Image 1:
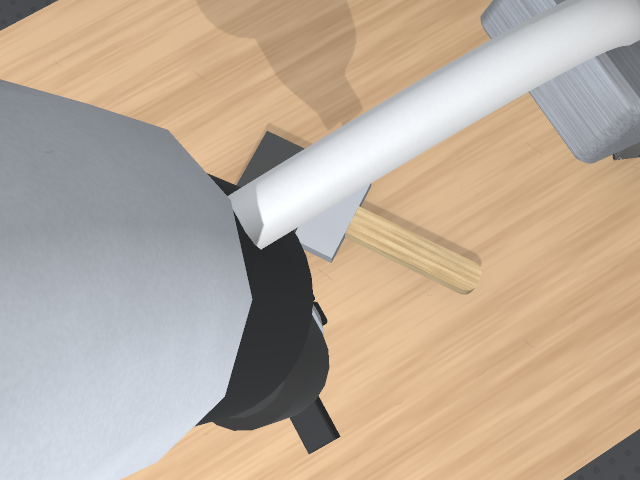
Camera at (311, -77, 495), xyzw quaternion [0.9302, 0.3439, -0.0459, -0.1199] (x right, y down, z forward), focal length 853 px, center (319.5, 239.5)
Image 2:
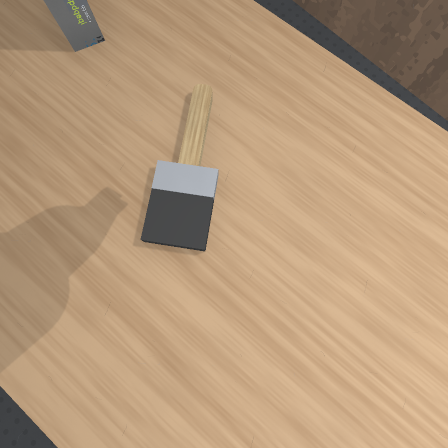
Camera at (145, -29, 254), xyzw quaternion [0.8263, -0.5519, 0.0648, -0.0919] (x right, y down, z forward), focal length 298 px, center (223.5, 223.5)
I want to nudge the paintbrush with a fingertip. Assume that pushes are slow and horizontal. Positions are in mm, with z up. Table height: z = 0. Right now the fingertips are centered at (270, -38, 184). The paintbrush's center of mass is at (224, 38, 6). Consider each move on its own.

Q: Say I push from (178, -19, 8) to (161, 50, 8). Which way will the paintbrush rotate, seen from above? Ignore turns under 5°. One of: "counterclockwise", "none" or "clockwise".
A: clockwise

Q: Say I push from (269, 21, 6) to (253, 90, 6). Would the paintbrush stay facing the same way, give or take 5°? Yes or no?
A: No

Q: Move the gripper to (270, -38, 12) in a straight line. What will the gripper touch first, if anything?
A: Nothing

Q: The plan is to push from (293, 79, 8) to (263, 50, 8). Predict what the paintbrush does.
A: It slides, and turns clockwise by about 15° (seen from above).

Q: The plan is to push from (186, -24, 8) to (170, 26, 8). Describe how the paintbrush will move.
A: It slides, and turns clockwise by about 20° (seen from above).

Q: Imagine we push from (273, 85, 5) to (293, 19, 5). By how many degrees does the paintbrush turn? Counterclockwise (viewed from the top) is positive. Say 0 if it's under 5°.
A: -31

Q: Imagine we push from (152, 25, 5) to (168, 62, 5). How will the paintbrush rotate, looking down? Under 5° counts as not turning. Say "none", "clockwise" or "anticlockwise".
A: clockwise

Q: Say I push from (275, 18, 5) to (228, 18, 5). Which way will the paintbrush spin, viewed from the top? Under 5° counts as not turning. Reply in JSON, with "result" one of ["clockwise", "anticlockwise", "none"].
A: {"result": "clockwise"}
